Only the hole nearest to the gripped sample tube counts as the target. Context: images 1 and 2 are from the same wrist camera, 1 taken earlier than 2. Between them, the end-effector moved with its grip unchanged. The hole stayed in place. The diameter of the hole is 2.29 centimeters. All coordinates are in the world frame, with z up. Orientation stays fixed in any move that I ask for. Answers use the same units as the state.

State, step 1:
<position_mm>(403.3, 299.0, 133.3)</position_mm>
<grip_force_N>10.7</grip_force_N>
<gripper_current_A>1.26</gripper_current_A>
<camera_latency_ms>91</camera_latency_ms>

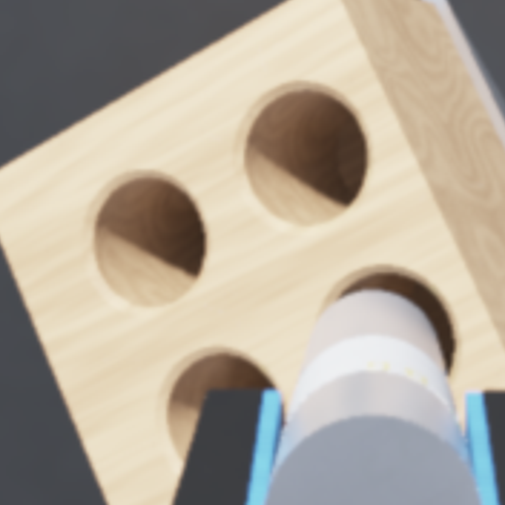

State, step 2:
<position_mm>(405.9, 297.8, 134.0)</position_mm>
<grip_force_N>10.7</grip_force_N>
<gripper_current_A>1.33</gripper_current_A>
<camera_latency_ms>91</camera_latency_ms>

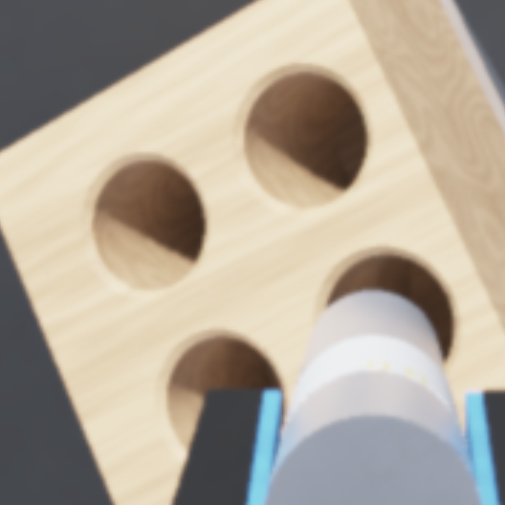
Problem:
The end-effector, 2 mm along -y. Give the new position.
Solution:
(405.9, 295.8, 134.0)
